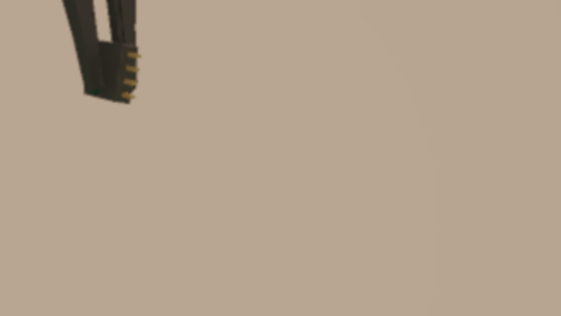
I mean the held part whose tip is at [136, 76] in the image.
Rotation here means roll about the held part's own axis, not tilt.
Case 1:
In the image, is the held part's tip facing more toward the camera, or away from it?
Toward

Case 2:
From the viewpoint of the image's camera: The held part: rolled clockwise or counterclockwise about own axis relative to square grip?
Clockwise

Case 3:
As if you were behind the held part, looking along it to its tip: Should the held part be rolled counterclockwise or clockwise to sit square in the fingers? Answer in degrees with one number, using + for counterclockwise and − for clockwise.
-7
